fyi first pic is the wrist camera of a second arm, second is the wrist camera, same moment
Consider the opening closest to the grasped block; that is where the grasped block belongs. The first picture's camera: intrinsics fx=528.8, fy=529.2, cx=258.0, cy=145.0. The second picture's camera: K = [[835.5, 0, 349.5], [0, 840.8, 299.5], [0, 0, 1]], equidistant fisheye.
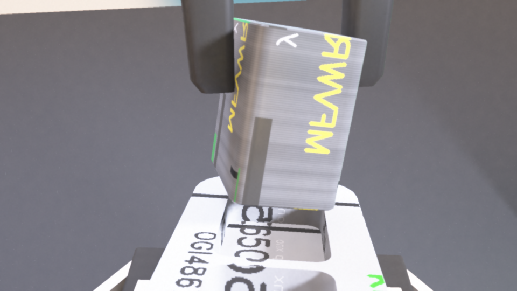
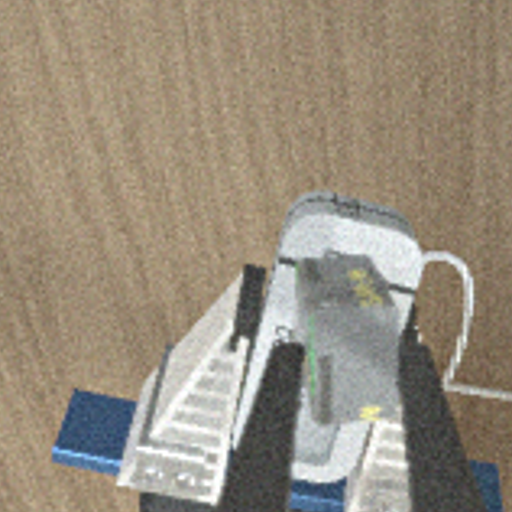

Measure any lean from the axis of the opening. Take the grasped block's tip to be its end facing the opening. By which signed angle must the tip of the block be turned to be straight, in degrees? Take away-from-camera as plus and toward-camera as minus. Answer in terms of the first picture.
+2°
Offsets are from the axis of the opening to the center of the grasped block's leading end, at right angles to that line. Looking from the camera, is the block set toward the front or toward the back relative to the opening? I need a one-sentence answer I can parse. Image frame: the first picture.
It is set toward the back.
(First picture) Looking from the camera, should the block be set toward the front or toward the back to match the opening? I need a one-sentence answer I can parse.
It should be set toward the front.
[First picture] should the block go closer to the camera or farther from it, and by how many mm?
closer to the camera, 4.3 mm
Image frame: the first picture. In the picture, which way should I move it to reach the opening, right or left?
right
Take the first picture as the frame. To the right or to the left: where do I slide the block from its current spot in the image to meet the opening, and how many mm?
To the right, 1.5 mm
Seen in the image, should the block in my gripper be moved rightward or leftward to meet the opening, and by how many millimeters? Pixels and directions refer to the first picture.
Rightward, 1.5 mm
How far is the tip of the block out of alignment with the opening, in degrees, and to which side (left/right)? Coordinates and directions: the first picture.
6 degrees, left
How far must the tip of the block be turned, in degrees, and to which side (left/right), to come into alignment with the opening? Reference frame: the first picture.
6 degrees, right
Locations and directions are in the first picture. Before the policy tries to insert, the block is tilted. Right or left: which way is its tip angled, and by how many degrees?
Left, 6 degrees
